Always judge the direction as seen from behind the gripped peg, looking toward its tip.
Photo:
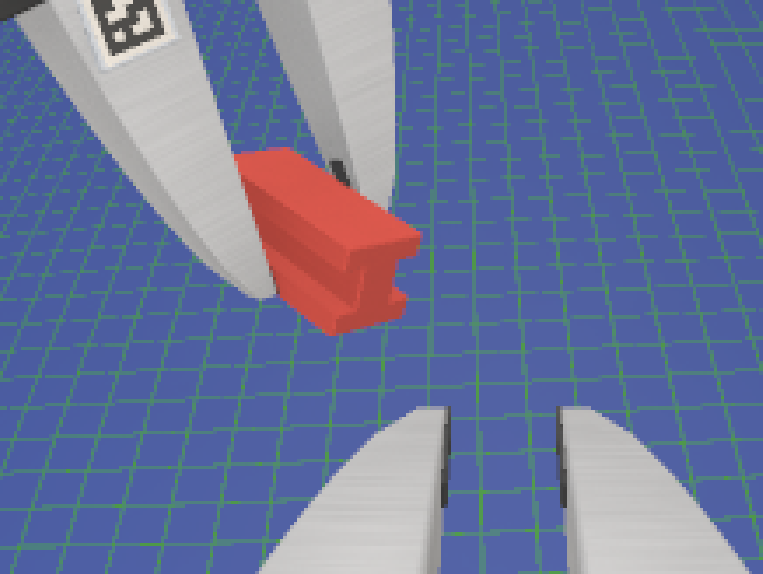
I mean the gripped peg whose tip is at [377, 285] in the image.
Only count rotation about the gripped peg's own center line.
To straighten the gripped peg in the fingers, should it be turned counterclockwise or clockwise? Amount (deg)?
18.8° clockwise
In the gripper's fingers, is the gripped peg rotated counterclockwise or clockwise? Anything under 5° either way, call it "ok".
counterclockwise
